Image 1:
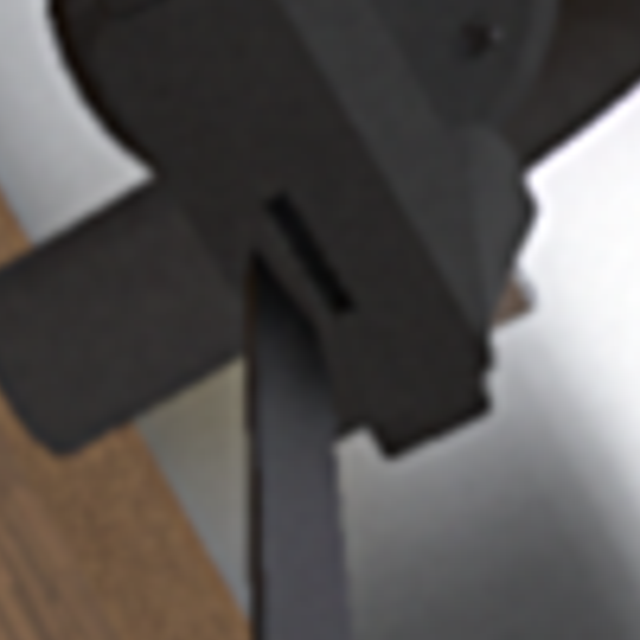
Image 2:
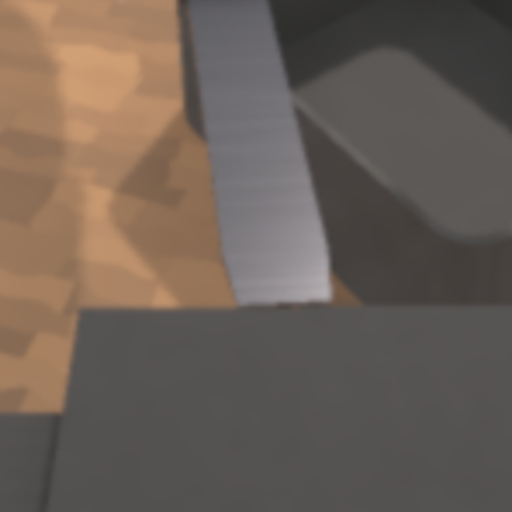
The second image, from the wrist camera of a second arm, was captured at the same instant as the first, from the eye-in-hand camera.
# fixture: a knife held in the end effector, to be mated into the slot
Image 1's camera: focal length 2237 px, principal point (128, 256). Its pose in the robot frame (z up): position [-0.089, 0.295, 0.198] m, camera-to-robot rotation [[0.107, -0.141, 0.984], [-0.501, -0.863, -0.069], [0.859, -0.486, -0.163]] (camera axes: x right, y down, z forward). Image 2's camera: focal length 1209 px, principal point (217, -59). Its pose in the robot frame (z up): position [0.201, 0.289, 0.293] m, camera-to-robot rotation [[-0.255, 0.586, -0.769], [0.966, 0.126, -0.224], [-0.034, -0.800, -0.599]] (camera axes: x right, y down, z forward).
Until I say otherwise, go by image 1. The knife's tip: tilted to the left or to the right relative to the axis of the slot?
left

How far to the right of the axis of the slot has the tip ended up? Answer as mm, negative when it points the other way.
-2.2

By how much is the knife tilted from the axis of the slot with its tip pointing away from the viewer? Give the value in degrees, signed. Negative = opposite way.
-6.0

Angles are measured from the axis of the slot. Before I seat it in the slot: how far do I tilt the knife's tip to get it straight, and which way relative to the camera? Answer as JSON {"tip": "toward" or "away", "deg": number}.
{"tip": "away", "deg": 6.0}

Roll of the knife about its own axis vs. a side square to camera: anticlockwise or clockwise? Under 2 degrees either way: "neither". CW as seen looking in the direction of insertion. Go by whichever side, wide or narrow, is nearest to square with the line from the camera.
anticlockwise

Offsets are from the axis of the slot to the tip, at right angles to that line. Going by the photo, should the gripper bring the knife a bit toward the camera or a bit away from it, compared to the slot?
A bit away from the camera, 1.4 mm.

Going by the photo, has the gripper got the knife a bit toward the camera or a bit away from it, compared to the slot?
A bit toward the camera, 1.4 mm.

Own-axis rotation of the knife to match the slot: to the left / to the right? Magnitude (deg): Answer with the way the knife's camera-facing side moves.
right, 2.7 degrees
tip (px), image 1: (284, 290)
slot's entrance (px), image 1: (308, 258)
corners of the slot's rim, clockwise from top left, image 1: (260, 205), (285, 193), (356, 310), (332, 322)
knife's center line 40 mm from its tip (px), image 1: (298, 552)
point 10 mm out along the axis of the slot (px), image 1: (307, 300)
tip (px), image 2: (284, 304)
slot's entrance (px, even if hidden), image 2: (264, 375)
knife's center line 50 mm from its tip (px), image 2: (237, 58)
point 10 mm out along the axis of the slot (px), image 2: (263, 305)
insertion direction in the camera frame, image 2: [-0.02, 0.50, -0.86]
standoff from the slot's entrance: 11.0 mm
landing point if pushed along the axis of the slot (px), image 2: (286, 382)
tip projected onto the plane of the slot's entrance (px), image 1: (286, 243)
